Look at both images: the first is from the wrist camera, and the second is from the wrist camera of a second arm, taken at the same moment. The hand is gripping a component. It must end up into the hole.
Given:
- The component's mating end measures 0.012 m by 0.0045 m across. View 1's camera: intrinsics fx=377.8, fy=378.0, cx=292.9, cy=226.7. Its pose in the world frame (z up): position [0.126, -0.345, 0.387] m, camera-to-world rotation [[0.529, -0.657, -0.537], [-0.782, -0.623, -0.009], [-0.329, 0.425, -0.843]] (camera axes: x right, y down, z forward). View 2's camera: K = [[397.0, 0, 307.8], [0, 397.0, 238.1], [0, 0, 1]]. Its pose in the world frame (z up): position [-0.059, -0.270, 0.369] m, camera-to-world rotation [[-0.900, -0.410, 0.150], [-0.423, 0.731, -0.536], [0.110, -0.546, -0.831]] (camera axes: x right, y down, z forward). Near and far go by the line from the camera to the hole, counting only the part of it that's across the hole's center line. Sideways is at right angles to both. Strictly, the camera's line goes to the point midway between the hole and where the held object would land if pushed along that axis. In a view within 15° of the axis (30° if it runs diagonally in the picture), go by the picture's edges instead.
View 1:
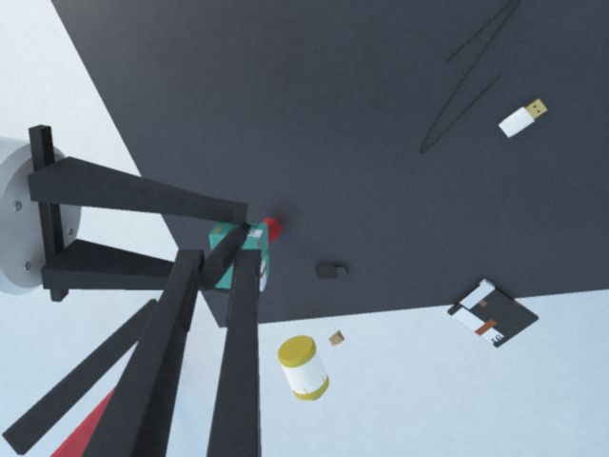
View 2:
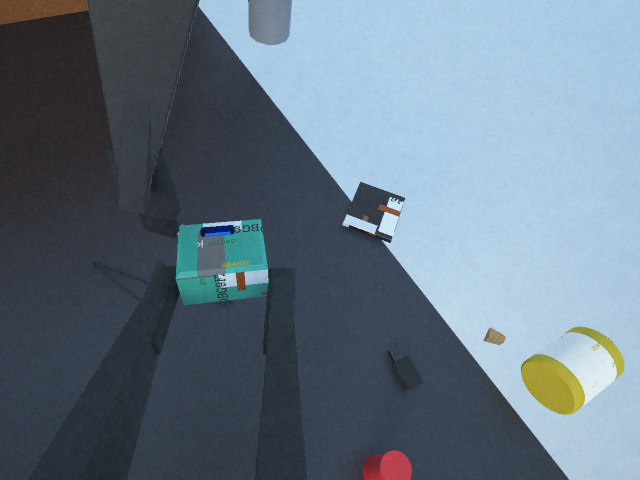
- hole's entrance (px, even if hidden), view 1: (249, 263)
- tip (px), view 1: (243, 232)
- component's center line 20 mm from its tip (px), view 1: (227, 251)
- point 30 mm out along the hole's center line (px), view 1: (232, 298)
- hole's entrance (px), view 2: (217, 230)
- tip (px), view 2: (162, 230)
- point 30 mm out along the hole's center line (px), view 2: (207, 168)
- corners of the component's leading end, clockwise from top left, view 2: (151, 222), (180, 230), (174, 238), (144, 230)
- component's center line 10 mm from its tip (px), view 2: (156, 212)
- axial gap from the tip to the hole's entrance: 3.7 mm
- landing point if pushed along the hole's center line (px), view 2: (164, 237)
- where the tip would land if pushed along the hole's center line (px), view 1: (245, 229)
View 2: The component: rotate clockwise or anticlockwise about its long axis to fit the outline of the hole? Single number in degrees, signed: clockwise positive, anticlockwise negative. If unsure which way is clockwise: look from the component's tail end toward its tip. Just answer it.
-26.6
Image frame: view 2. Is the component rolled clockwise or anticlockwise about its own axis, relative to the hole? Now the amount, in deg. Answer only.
26.6° clockwise
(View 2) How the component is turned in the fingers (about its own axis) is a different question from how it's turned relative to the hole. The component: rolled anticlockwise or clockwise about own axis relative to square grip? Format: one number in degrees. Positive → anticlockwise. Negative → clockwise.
-26.2
